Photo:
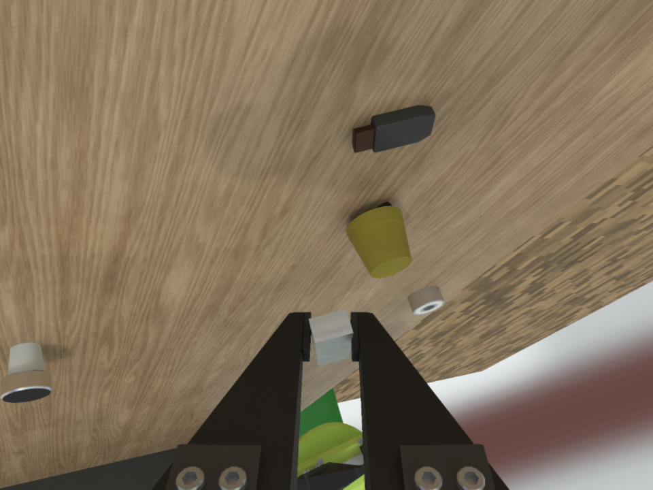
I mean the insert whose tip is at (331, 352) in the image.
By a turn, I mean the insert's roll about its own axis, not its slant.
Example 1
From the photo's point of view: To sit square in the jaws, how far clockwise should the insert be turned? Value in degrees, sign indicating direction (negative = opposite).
+15

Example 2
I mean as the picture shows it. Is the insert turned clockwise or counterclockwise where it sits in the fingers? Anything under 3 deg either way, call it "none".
Counterclockwise

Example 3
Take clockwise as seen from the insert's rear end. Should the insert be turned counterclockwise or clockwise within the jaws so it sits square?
Clockwise
